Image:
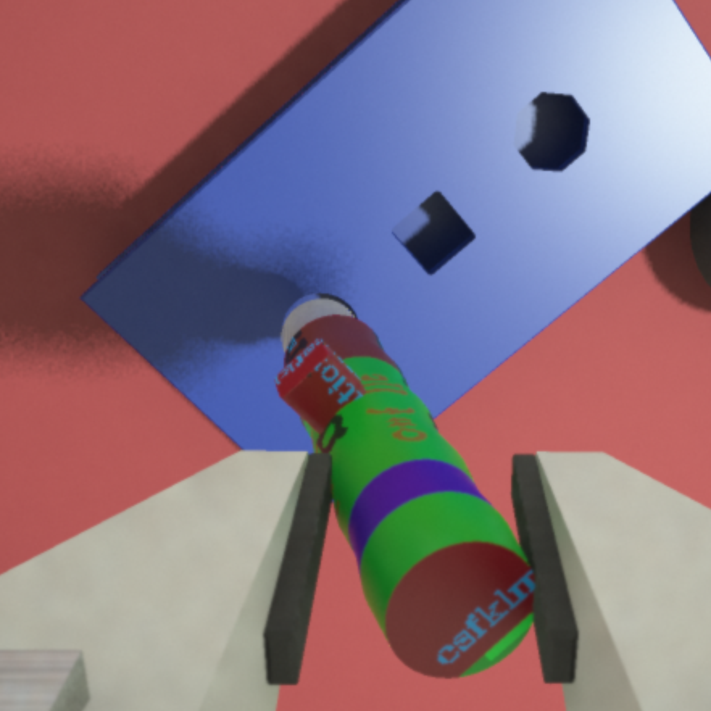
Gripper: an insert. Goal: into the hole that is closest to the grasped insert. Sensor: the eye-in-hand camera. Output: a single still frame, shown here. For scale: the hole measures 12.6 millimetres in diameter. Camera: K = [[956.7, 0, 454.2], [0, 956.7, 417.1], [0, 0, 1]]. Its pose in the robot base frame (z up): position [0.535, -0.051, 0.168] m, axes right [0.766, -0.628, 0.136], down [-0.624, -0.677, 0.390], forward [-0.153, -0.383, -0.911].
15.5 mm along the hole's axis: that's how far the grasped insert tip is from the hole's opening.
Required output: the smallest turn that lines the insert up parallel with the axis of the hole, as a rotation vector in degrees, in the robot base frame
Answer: [-5, -7, 0]

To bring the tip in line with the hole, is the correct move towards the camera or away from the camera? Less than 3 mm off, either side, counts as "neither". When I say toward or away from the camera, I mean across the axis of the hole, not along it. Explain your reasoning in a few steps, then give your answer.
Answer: Tip at (320, 335), hole at (321, 330)
Gap along the axis ≈ 15.5 mm
Pushed straight in, it lands at (319, 305)
Its miss has a component of 24.4 px towards the camera
Scale that way ≈ 5.88 px/mm
Offset = 24.4 / 5.88 = 4.1 mm
So: Away

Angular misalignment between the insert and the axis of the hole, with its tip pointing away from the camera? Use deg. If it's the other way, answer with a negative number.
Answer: +1

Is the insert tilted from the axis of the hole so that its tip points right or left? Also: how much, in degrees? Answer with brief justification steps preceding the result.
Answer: Tip at (320, 335)
50 mm back along its center line: (396, 482)
If it were straight, that would be at (323, 491)
The difference has a component of 72.6 px right
At about 9.95 px/mm, that's 72.6 / 9.95 = 7.3 mm
Its back end leans asin(7.3 / 50) = 8° that way, so its tip points left
So: Left, 8 deg

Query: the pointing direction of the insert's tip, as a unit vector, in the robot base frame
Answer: [-0.12, 0.09, -0.99]

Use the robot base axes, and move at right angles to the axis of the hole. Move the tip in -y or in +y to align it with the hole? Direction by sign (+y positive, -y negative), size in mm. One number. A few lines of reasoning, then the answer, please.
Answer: Move right ≈ 0.2 mm, along [0.75, -0.66, 0.00]
Move away from the camera ≈ 4.1 mm, along [-0.66, -0.75, 0.00]
y: 0.2 × -0.66 + 4.1 × -0.75 = -3.2 mm
So: -3.2
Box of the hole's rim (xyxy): [282, 293, 359, 366]
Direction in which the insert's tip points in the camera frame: [-0.28, -0.37, 0.88]
